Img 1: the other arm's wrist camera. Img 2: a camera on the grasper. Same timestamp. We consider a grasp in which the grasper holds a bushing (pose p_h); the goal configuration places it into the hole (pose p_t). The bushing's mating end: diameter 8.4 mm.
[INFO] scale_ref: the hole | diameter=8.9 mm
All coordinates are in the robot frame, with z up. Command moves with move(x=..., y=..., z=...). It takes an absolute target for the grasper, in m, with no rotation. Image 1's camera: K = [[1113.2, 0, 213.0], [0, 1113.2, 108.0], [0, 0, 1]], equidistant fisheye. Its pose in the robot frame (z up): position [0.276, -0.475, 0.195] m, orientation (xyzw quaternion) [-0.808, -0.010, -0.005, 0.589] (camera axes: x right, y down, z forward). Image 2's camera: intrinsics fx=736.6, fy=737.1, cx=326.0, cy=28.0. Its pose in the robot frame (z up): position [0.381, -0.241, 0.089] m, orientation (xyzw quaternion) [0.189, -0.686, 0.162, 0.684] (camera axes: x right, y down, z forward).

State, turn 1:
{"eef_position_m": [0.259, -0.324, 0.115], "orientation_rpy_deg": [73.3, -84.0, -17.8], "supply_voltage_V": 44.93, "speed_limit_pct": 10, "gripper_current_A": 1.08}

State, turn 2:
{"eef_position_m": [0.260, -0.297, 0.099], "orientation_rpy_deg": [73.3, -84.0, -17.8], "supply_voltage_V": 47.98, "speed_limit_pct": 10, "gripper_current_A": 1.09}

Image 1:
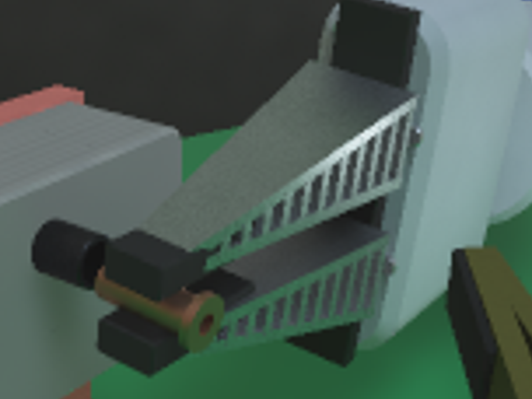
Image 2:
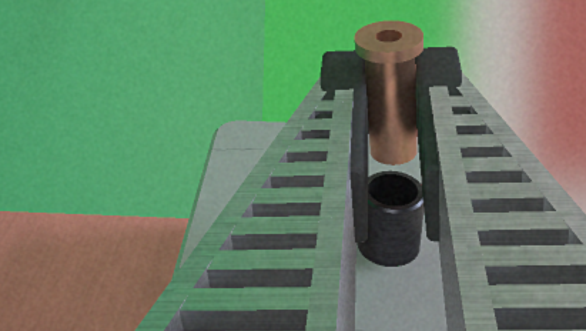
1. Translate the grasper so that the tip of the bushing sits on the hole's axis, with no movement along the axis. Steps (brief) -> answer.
Now at [0.260, -0.297, 0.099]
Move by [0.002, 0.003, 0.000]
x: 0.260 + 0.002 = 0.262
y: -0.297 + 0.003 = -0.294
z: 0.099 + 0.000 = 0.099
Answer: move(x=0.262, y=-0.294, z=0.099)
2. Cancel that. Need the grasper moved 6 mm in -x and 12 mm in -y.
move(x=0.254, y=-0.309, z=0.099)
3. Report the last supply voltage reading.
47.98 V
